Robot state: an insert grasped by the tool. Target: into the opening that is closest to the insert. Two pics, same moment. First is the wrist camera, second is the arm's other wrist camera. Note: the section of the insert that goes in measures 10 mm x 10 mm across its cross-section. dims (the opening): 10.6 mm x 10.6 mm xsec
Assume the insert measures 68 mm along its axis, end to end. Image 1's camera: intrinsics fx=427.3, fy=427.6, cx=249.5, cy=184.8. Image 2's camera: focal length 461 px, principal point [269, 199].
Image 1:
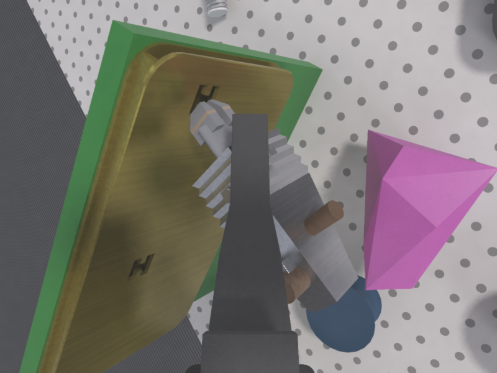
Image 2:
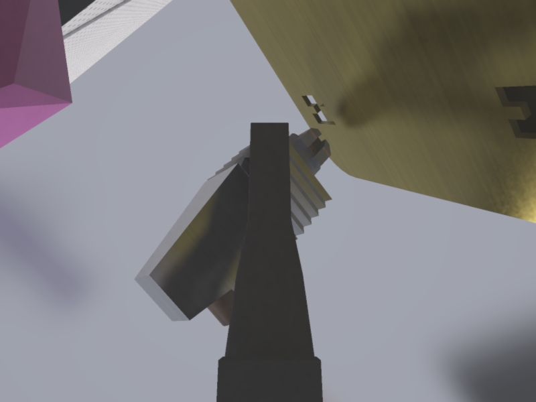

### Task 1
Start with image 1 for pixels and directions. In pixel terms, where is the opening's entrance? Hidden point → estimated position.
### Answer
[204, 100]

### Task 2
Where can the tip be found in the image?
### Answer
[201, 106]

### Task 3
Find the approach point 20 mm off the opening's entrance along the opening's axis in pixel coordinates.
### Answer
[250, 131]

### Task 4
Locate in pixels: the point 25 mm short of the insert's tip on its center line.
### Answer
[248, 173]

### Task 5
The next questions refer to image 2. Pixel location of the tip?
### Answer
[317, 139]

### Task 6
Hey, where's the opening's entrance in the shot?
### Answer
[318, 110]

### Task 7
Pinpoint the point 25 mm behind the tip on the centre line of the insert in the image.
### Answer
[271, 187]

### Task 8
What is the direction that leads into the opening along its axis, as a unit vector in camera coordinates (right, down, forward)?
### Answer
[0.75, -0.64, 0.19]

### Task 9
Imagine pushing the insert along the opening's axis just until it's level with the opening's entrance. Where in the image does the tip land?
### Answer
[329, 129]

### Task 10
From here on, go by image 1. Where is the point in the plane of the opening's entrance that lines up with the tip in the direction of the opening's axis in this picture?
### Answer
[190, 99]

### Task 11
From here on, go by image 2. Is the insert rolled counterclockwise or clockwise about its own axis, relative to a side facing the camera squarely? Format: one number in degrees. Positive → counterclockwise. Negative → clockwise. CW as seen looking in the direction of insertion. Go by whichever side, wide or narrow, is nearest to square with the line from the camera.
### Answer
-13

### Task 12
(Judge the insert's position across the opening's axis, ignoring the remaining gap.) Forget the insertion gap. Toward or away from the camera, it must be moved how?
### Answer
Toward the camera

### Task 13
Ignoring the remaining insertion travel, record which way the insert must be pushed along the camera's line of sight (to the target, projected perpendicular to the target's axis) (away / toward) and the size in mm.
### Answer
Toward, 2.8 mm

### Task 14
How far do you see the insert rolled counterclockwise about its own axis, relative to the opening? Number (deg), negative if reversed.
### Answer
11

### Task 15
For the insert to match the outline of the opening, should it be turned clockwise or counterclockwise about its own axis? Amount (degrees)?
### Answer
Clockwise, 11°

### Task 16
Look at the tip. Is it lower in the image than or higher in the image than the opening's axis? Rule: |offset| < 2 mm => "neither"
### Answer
Lower

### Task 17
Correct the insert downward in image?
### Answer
No

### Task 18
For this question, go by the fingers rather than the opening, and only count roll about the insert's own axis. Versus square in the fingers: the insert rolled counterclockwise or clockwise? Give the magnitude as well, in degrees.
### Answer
Clockwise, 32°

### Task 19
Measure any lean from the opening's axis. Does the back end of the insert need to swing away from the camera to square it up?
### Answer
Yes

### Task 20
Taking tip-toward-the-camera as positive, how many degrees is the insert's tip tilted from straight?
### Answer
-23 degrees
